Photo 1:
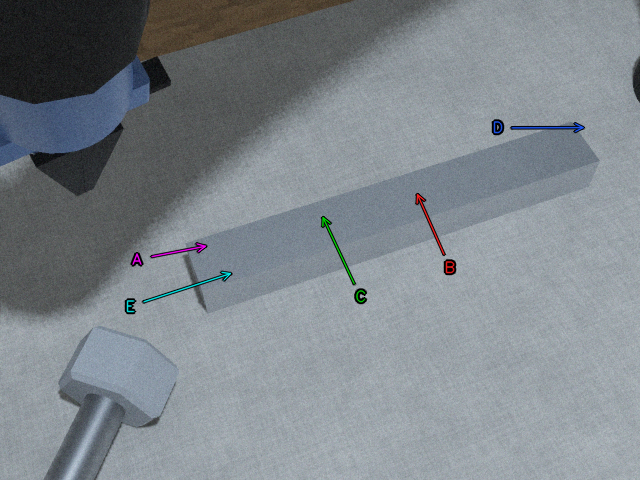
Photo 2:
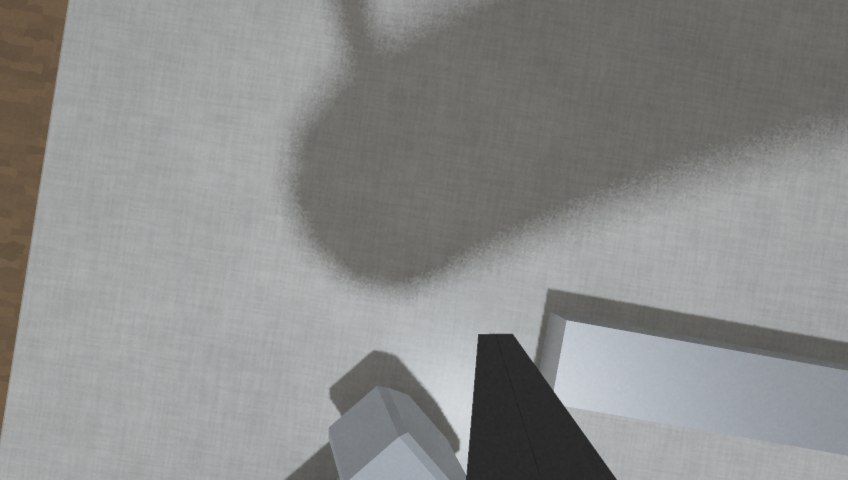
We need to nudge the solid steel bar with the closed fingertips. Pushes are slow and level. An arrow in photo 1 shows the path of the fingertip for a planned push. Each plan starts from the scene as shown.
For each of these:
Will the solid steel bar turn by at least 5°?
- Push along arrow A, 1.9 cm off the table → No.
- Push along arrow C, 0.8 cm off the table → Yes.
